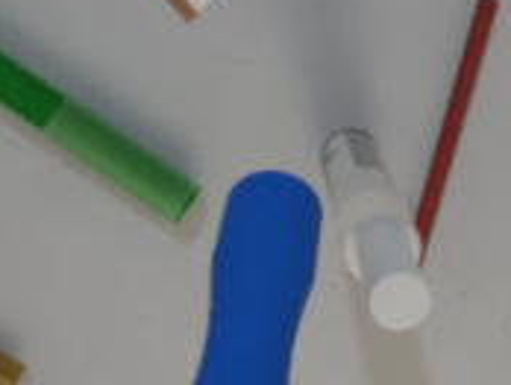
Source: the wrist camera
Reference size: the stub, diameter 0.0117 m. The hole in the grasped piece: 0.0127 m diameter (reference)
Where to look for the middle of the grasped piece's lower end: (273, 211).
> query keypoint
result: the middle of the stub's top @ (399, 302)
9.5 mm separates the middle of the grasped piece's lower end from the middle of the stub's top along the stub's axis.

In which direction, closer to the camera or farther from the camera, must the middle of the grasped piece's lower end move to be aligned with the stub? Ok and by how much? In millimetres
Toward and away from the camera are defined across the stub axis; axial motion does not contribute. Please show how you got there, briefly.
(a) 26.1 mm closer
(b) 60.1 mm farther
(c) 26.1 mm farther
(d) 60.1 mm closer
Leading end at (273, 211), stub at (399, 302)
Gap along the axis ≈ 9.5 mm
Pushed straight on, it lands at (272, 196)
Its miss has a component of 131.1 px closer to the camera
Scale that way ≈ 5.02 px/mm
Offset = 131.1 / 5.02 = 26.1 mm
Answer: c
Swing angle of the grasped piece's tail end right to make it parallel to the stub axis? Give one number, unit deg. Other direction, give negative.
11
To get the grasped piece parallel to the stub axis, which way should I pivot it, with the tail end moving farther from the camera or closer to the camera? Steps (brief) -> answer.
Leading end at (273, 211)
30 mm back along its center line: (254, 317)
If it were straight, that would be at (277, 266)
The difference has a component of 48.2 px farther from the camera
At about 6.01 px/mm, that's 48.2 / 6.01 = 8.0 mm
Its tail end leans asin(8.0 / 30) = 15° that way, so its leading end points closer to the camera
Answer: closer
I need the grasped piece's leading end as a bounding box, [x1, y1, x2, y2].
[225, 169, 322, 250]
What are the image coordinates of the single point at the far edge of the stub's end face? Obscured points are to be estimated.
(405, 329)
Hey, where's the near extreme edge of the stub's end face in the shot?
(394, 274)
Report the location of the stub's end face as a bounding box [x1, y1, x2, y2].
[369, 273, 430, 330]
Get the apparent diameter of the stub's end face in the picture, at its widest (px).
61 px
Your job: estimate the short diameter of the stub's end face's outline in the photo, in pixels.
56 px
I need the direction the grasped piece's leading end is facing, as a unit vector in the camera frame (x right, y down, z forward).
[0.12, -0.62, 0.78]
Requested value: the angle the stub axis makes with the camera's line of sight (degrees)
22°
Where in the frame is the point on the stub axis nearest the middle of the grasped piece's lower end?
(406, 320)
